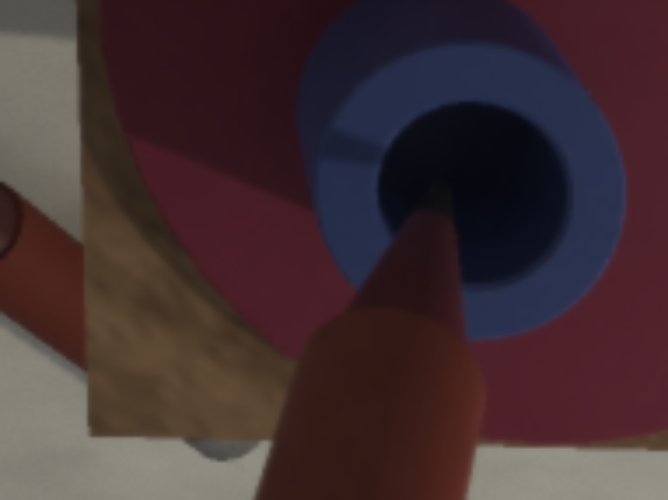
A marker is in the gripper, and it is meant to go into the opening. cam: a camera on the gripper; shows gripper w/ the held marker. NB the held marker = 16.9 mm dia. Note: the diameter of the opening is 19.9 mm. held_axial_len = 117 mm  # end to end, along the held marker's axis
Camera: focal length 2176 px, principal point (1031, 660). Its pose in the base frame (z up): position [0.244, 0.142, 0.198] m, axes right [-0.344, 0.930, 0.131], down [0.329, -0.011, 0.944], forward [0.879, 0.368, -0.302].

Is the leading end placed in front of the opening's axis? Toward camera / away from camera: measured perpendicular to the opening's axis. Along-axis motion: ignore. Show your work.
Leading end at (441, 186), opening at (474, 196)
Gap along the axis ≈ 3.3 mm
Pushed straight in, it lands at (437, 178)
Its miss has a component of 29.0 px toward the viewer
Scale that way ≈ 9.39 px/mm
Offset = 29.0 / 9.39 = 3.1 mm
Answer: Yes

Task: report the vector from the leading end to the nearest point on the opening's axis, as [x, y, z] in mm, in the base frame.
[1.2, 3.8, 1.1]

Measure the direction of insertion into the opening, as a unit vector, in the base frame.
[0.69, 0.00, -0.72]

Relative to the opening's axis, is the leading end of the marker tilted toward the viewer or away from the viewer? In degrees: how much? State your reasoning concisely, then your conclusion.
Leading end at (441, 186)
50 mm back along its center line: (371, 466)
If it were straight, that would be at (504, 347)
The difference has a component of 76.7 px away from the viewer
At about 10.99 px/mm, that's 76.7 / 10.99 = 7.0 mm
Its tail end leans asin(7.0 / 50) = 8° that way, so its leading end points toward the viewer
Answer: Toward, 8°

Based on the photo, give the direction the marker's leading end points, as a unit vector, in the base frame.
[0.48, 0.21, -0.86]

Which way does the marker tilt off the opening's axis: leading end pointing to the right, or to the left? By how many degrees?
Right, 17°
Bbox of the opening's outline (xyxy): [377, 103, 567, 285]
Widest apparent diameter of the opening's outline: 191 px
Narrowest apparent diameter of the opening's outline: 181 px
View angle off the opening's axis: 17°
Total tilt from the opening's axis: 19°
